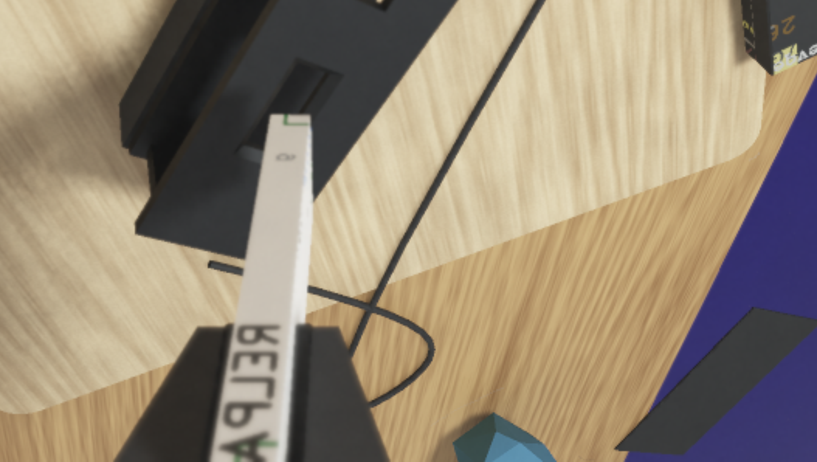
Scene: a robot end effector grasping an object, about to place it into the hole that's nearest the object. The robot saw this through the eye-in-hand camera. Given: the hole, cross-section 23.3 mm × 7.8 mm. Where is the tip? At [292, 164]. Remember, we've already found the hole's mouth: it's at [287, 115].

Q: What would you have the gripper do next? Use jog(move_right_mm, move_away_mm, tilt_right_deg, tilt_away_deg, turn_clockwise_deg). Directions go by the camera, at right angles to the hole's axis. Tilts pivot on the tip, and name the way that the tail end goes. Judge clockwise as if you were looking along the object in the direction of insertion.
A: jog(1.9, 5.6, 12, 12, 31)
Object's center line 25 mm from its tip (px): [282, 249]
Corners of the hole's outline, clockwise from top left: [299, 67], [331, 79], [277, 160], [245, 150]
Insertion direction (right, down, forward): [-0.25, -0.59, 0.77]
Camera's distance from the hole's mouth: 18.6 cm
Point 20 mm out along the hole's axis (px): [307, 179]
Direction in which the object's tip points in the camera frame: [-0.01, -0.47, 0.88]
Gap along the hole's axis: 21 mm
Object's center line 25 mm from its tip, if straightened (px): [321, 263]
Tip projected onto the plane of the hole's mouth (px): [273, 98]
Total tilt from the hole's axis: 17 deg
